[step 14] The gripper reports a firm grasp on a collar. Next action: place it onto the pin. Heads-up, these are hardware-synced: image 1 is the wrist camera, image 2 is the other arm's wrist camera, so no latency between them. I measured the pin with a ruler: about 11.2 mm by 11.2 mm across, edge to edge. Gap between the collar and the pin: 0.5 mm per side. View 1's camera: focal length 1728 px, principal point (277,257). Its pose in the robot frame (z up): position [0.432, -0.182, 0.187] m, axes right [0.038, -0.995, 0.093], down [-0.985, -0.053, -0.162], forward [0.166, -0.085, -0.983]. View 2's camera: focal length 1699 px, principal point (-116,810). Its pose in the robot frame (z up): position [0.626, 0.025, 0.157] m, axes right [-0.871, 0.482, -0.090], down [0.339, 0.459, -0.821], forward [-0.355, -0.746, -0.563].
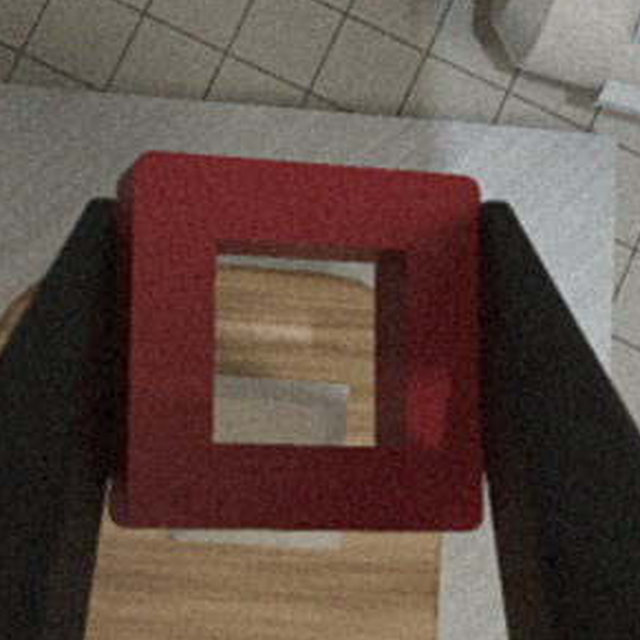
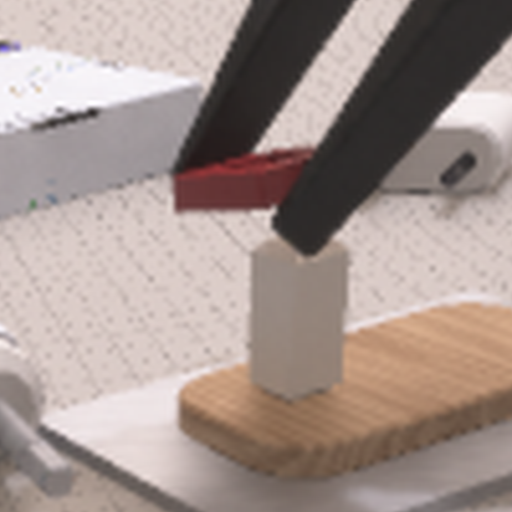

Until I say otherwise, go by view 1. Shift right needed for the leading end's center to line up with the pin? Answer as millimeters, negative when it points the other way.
-1
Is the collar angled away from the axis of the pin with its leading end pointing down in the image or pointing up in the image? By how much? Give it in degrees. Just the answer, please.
0°
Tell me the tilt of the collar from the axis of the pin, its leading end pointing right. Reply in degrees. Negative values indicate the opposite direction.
-12
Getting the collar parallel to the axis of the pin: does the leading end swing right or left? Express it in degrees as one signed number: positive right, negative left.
12
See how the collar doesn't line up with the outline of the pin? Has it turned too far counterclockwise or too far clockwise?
counterclockwise
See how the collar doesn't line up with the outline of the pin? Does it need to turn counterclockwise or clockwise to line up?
clockwise
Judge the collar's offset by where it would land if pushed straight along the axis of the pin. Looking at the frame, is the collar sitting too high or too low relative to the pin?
Too high
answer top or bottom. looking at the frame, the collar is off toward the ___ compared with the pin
top
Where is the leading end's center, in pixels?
(284,353)
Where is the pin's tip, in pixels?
(264,459)
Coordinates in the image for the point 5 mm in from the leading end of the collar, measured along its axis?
(309,344)
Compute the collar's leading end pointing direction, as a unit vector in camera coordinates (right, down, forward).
[-0.30, 0.16, 0.94]
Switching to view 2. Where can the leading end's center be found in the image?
(271,196)
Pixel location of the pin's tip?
(301,239)
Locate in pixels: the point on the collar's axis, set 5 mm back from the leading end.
(267,164)
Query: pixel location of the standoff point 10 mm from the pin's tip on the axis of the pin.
(304,176)
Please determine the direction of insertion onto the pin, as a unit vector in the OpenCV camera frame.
[0.09, 0.82, 0.56]
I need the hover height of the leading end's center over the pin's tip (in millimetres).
8
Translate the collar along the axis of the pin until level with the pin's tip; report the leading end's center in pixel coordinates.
(269,247)
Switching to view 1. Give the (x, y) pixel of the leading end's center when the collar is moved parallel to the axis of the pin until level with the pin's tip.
(272,366)
